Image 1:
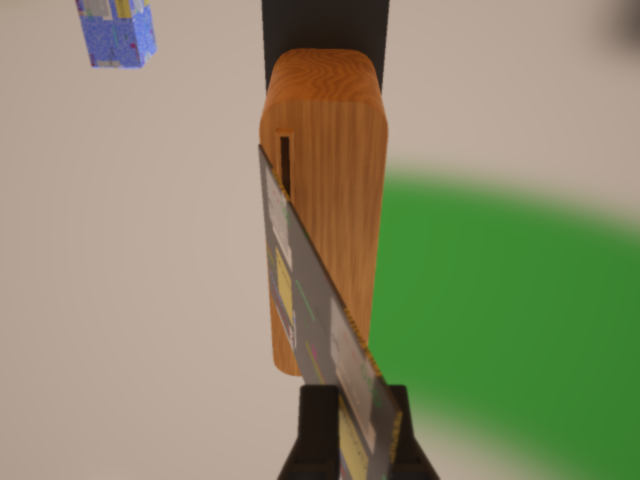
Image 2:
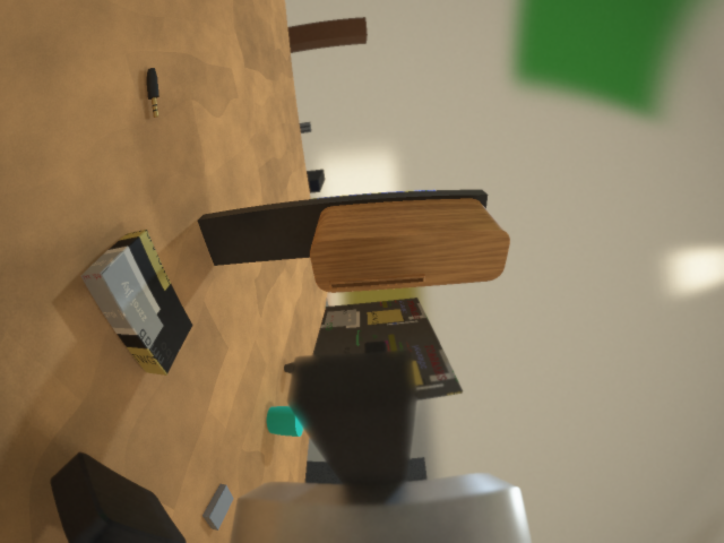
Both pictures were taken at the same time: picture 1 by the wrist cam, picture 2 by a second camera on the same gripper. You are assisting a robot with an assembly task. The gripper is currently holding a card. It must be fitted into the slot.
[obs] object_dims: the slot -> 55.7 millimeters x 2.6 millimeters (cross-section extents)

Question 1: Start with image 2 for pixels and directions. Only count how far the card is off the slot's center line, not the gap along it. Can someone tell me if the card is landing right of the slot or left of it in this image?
It's landing left of it.
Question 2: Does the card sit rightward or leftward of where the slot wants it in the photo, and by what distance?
Leftward, 4.2 mm
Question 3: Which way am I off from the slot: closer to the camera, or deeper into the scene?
Deeper into the scene.
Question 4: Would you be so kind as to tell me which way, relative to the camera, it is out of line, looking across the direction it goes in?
Away from the camera
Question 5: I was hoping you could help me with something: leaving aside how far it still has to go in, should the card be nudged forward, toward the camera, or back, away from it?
forward
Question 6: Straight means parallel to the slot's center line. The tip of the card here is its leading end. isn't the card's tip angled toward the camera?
no
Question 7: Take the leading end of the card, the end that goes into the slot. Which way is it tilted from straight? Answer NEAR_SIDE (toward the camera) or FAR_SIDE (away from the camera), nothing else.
FAR_SIDE
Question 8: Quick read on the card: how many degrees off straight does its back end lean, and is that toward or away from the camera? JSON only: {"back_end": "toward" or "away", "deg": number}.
{"back_end": "toward", "deg": 19}
